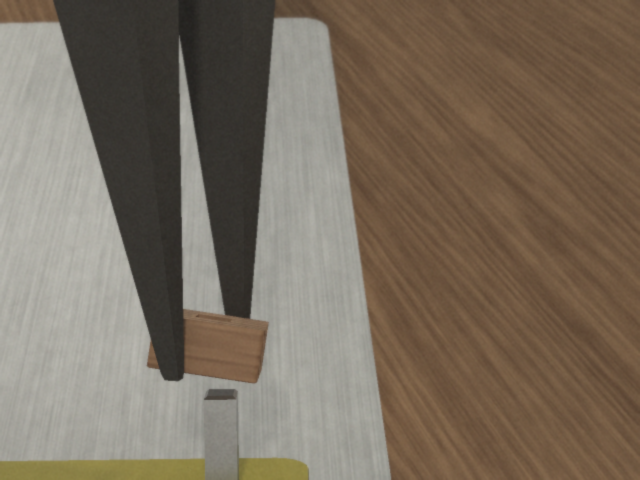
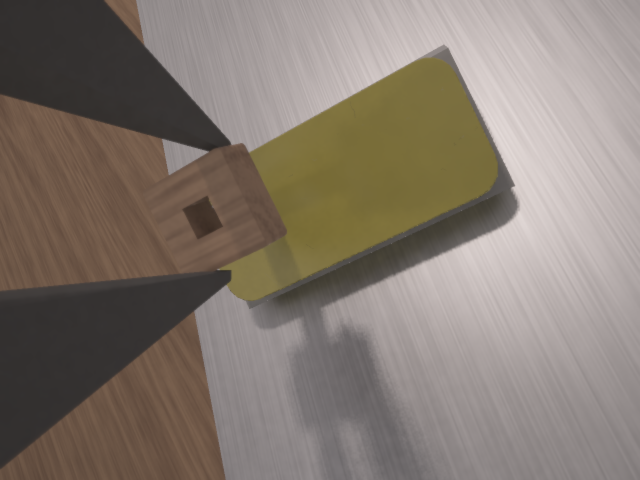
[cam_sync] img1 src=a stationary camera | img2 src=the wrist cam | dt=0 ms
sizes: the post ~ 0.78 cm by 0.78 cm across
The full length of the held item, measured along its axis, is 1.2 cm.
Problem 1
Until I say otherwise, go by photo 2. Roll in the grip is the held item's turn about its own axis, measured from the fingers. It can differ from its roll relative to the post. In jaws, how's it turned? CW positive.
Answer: -23°
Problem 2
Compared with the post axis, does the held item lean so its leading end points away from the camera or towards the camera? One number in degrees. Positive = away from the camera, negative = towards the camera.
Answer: -6
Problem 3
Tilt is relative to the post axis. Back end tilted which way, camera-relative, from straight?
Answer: Away from the camera.
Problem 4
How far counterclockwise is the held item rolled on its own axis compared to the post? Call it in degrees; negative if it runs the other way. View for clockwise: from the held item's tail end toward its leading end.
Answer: -1
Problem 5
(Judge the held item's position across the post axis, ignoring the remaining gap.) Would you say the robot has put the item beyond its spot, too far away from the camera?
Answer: No
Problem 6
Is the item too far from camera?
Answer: No
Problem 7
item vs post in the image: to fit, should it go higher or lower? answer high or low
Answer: low
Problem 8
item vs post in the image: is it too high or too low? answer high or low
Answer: high
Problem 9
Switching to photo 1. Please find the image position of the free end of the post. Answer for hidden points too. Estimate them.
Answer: [220, 392]
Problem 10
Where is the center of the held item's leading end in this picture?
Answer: [206, 369]
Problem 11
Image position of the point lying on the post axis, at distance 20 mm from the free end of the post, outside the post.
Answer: [219, 310]
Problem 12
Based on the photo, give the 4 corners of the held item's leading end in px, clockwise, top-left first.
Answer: [145, 367], [160, 355], [261, 370], [256, 384]
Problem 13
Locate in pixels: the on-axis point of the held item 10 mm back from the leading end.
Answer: [212, 327]
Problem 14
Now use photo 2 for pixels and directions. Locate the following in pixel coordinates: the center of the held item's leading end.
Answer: [228, 207]
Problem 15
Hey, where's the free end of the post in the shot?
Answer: [227, 213]
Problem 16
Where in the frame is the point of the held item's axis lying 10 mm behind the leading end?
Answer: [207, 215]
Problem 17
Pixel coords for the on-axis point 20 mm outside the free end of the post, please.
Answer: [191, 215]
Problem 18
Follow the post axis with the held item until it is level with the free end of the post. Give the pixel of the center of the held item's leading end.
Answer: [237, 207]
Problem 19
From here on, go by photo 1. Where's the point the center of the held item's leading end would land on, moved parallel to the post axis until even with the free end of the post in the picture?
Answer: [206, 392]
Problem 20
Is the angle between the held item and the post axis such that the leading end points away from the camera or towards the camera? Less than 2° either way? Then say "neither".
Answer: Towards
